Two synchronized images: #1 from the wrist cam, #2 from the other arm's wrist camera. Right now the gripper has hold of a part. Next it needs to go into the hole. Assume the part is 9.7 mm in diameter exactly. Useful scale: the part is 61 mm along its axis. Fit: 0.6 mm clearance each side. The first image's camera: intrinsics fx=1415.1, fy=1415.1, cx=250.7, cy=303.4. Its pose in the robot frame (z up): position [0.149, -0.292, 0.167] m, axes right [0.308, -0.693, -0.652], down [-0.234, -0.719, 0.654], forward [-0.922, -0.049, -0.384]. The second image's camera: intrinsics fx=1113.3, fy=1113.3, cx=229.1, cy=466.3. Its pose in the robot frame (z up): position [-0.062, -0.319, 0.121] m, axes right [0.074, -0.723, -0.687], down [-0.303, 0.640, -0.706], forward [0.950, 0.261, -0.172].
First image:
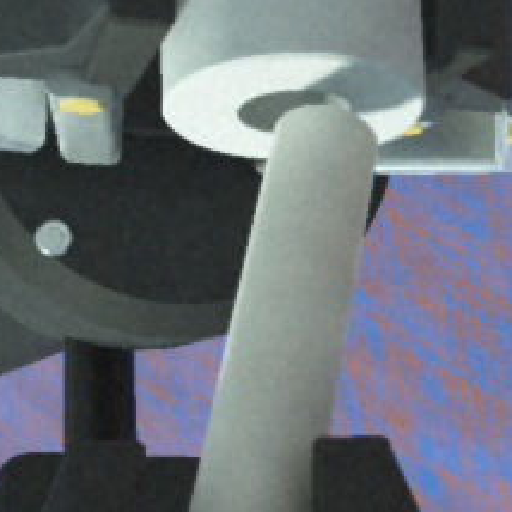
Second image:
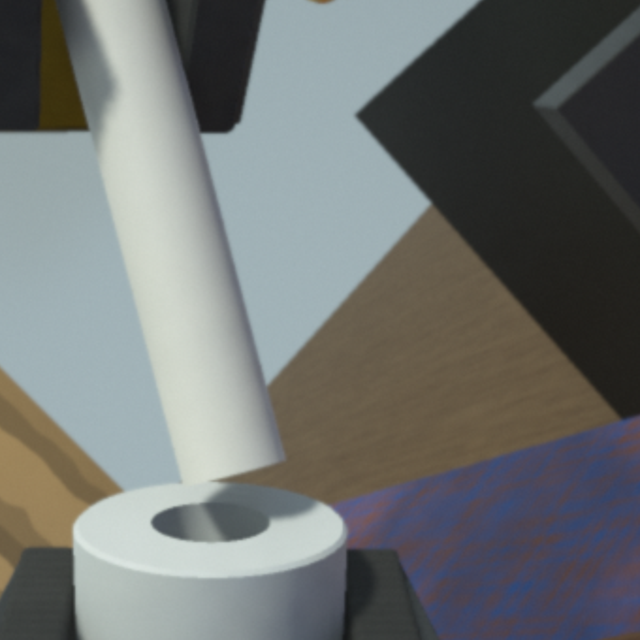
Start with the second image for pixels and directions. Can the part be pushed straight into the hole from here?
Not yet. Tilt the part's back end 15 degrees right and 16 degrees closer to the camera, pivoting on its tip. Move the part 2.2 mm left and 2.9 mm closer to the camera. Then push it straight in.
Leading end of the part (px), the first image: (325, 140)
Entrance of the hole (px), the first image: (294, 112)
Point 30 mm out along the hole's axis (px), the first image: (303, 428)
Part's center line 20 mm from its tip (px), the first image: (290, 320)
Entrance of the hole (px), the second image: (210, 521)
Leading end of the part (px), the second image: (234, 473)
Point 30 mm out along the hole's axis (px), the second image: (212, 180)
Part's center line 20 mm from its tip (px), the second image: (179, 262)
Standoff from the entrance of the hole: 3.8 mm
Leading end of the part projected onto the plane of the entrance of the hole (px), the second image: (234, 511)
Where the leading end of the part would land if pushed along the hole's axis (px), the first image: (324, 102)
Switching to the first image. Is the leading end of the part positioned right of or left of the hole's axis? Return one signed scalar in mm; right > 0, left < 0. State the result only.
+2.9
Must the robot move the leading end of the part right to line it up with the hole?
No
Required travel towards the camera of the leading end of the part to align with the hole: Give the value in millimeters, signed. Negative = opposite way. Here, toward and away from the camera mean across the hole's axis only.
-2.1
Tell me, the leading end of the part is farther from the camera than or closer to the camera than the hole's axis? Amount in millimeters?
2.1 mm closer
